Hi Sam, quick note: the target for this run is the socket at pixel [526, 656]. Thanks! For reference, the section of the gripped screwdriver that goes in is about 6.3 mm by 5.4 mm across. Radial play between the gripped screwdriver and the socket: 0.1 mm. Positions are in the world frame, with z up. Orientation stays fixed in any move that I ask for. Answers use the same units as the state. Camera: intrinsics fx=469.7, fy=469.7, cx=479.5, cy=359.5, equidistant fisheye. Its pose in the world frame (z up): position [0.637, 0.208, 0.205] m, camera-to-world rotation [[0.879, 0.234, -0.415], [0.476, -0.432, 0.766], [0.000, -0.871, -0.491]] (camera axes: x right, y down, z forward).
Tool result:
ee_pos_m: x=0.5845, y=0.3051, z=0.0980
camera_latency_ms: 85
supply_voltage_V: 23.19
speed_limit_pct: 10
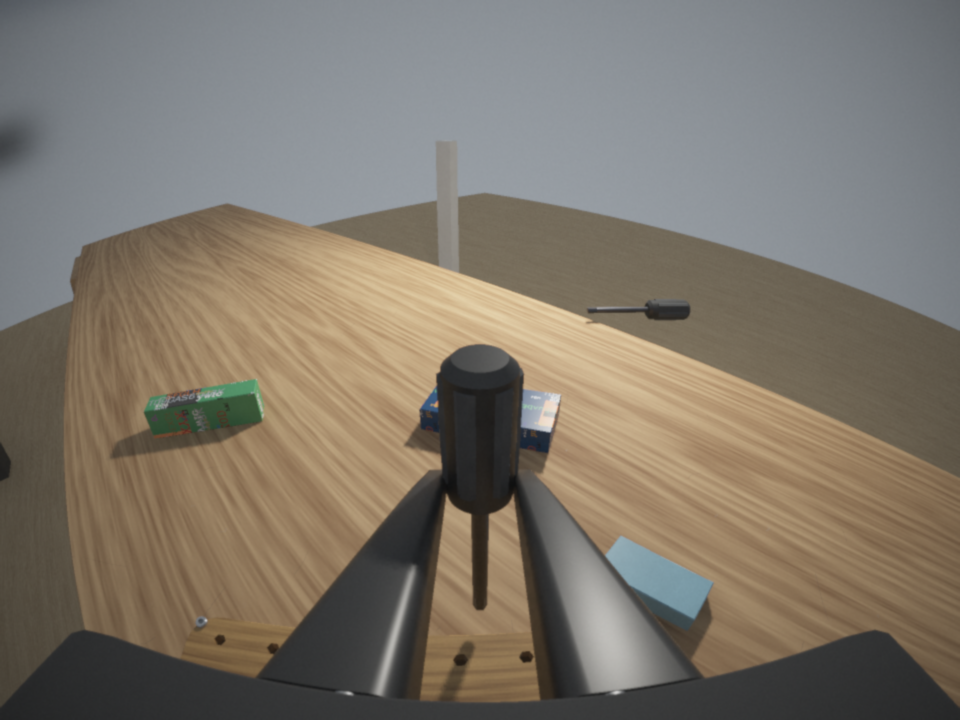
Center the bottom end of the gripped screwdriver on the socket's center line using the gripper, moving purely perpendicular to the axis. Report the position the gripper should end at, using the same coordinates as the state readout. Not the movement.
x=0.6117, y=0.2958, z=0.0980
